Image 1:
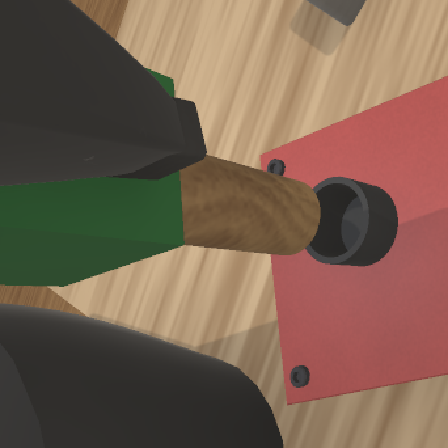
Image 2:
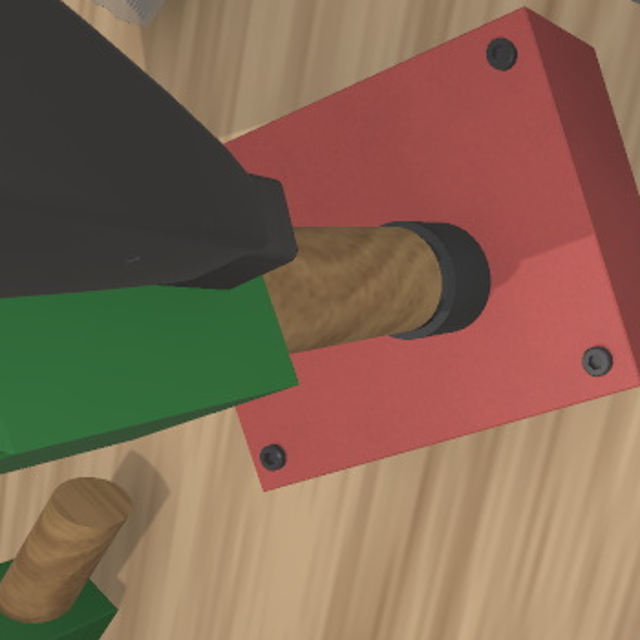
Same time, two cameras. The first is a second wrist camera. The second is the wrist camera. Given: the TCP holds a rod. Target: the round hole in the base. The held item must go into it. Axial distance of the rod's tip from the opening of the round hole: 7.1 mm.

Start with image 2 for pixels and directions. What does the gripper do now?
Swing the rod's rear end 2 degrees nearer to the camera, pivoting on its leading end. Move the rod 4 mm further from the camera. Then slide it straight in.
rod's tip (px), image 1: [289, 217]
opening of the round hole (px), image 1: [333, 219]
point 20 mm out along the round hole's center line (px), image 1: [250, 205]
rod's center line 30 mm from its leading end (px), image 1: [134, 187]
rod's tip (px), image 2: [396, 279]
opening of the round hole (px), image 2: [403, 280]
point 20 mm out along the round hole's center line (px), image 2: [299, 288]
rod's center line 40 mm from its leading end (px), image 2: [91, 309]
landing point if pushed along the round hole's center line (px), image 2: [428, 277]
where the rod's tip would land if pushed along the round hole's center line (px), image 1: [316, 222]
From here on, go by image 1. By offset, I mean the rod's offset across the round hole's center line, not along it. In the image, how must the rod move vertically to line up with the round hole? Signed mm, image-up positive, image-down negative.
+1 mm
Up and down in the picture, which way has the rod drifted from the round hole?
Down
